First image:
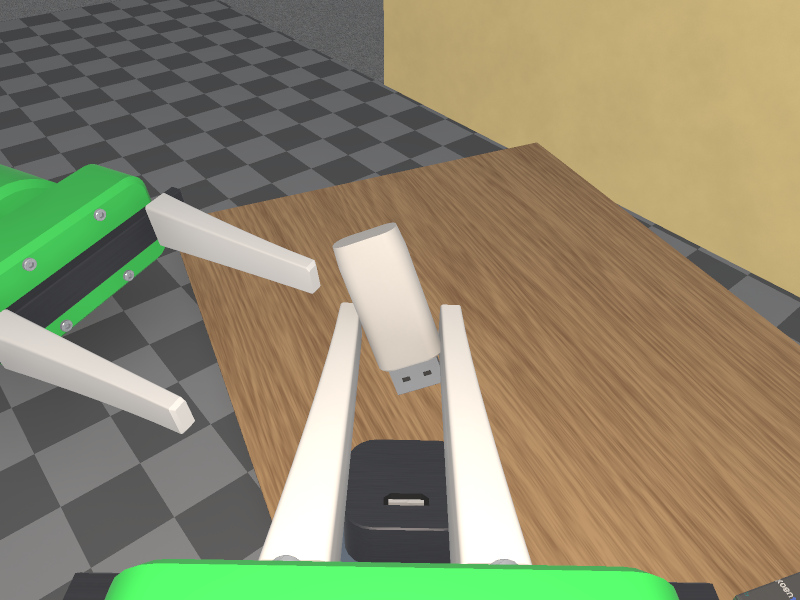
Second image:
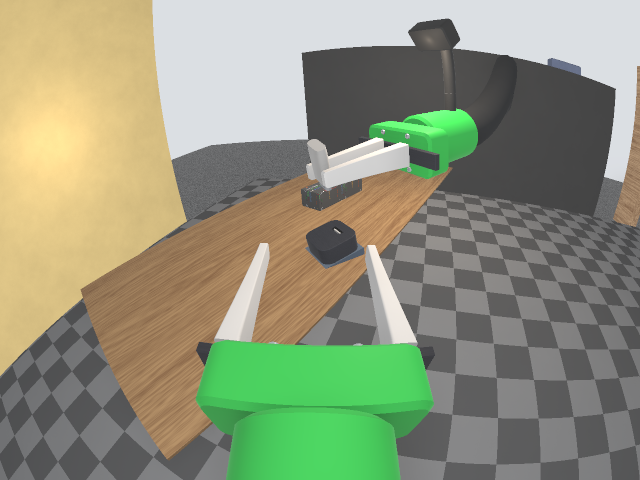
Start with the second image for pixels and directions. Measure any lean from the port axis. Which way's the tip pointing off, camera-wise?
Away from the camera.
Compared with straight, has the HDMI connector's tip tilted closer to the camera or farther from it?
Farther from the camera.
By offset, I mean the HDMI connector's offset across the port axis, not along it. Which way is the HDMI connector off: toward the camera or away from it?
Away from the camera, 3.2 mm.
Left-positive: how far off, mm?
1.2 mm
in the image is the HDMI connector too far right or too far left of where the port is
too far left
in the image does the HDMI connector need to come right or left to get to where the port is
right
